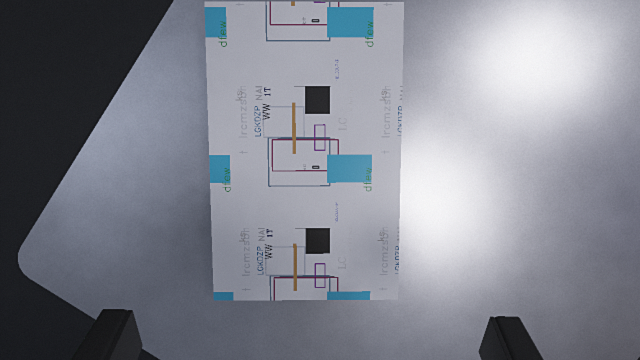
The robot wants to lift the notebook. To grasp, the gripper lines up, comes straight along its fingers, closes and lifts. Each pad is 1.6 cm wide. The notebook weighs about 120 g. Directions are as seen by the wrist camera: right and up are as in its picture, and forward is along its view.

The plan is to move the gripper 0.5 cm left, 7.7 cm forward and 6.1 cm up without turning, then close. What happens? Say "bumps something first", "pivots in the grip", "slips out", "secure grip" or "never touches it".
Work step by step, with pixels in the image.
Open fingertips: (193, 147) and (414, 152)
Their height above the table: 0.9 cm
Way in: clear.
The fingers overlap it by 0.8 cm from their tips.
Width at the pads: 9.0 cm
Once gripped, the pads press on it head-on.
Weight: about 120 g
Center of mass: (305, 156)
The pads can hold that.
Answer: secure grip

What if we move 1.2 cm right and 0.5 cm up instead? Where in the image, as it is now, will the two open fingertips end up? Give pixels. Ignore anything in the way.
(178, 310) and (523, 317)

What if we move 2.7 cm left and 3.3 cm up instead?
(49, 220) and (395, 227)

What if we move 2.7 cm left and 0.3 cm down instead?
(50, 338) and (396, 344)

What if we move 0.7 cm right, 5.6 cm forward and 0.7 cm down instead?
(206, 301) and (451, 306)

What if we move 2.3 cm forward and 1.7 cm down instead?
(164, 352) and (460, 358)

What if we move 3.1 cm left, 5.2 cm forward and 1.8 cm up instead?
(114, 245) and (365, 250)
